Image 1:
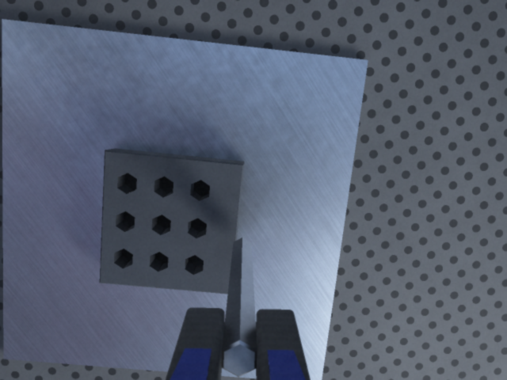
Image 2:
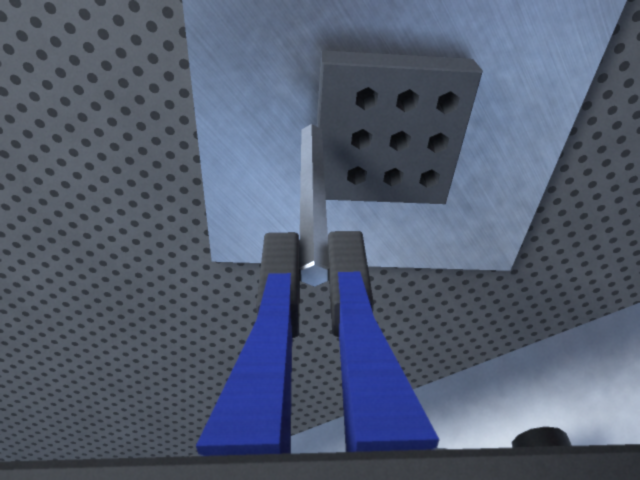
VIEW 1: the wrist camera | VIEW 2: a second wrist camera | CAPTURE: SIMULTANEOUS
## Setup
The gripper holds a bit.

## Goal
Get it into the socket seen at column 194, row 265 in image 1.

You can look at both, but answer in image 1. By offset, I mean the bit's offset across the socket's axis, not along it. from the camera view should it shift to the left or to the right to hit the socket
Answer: to the left
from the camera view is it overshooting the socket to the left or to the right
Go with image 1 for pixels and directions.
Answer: to the right
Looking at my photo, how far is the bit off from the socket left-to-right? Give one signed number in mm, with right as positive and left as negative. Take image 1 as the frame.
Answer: +20 mm
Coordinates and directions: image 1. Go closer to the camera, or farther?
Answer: Farther.
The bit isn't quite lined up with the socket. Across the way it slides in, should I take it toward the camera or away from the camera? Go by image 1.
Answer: away
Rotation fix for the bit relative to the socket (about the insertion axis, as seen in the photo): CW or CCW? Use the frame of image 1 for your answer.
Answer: CW
